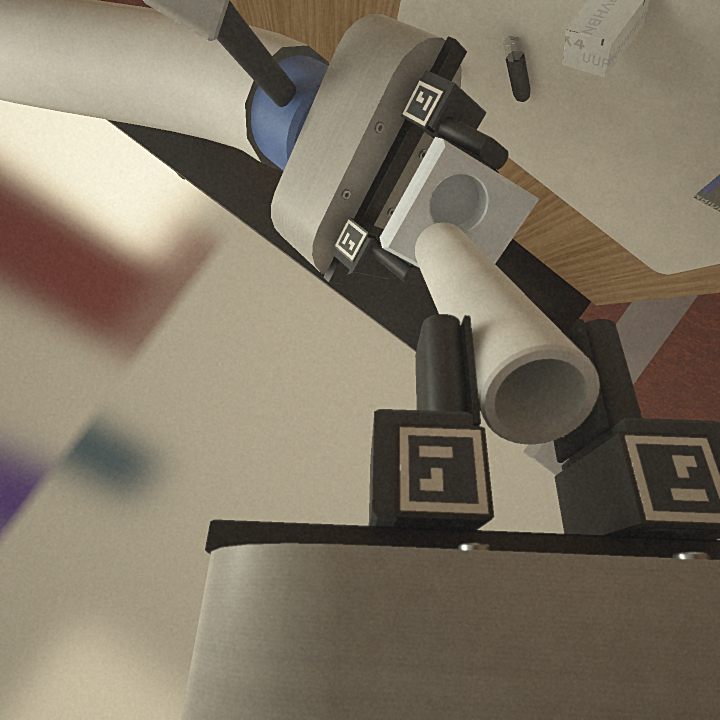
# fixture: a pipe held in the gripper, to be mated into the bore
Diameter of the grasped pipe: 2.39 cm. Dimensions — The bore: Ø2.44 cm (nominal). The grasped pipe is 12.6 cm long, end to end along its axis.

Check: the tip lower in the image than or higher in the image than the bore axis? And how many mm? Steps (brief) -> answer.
Tip at (441, 249), bore at (458, 204)
Gap along the axis ≈ 0.6 mm
Pushed straight in, it lands at (441, 249)
Its miss has a component of 44.9 px toward the bottom of the picture
Scale that way ≈ 2.31 px/mm
Offset = 44.9 / 2.31 = 19.4 mm
=> lower, 19.4 mm
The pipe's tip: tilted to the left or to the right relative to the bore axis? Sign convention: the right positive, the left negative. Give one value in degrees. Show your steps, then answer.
Tip at (441, 249)
50 mm back along its center line: (463, 283)
If it were straight, that would be at (466, 286)
The difference has a component of 3.1 px to the left
At about 2.82 px/mm, that's 3.1 / 2.82 = 1.1 mm
Its tail end leans asin(1.1 / 50) = 1° that way, so its tip points to the right
=> 1
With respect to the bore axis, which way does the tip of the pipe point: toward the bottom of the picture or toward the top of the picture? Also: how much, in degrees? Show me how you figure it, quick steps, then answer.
Tip at (441, 249)
50 mm back along its center line: (463, 283)
If it were straight, that would be at (466, 286)
The difference has a component of 3.2 px toward the top of the picture
At about 2.72 px/mm, that's 3.2 / 2.72 = 1.2 mm
Its tail end leans asin(1.2 / 50) = 1° that way, so its tip points toward the bottom of the picture
=> down, 1 deg
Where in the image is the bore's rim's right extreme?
(486, 204)
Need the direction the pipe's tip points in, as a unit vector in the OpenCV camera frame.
[0.00, -0.44, 0.90]
